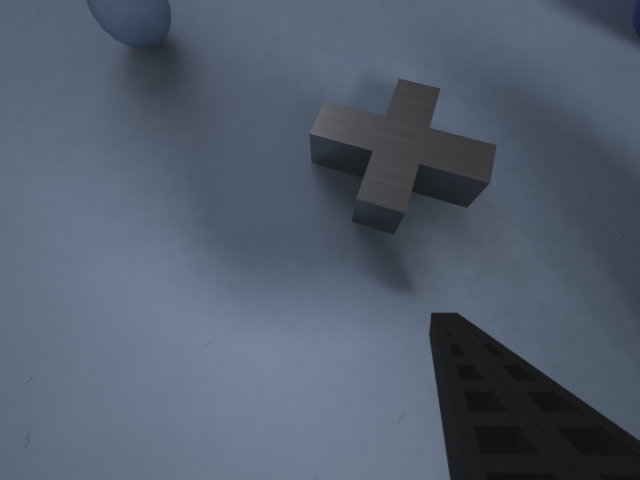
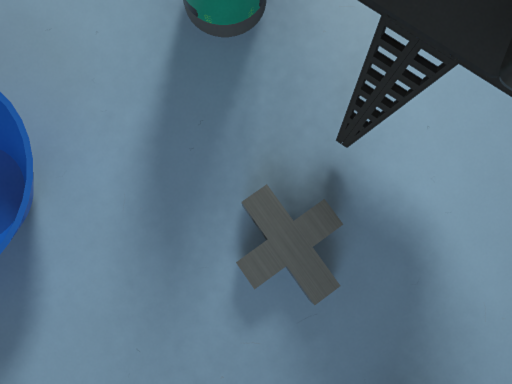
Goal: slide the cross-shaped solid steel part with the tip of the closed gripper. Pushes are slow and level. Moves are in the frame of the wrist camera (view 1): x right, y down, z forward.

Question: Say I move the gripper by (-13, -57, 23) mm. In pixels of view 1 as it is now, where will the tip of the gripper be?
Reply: (390, 176)

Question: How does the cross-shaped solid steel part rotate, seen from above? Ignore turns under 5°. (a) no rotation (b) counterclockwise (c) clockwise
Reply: c

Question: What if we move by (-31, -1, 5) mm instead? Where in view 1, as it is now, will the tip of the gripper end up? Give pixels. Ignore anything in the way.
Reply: (353, 317)
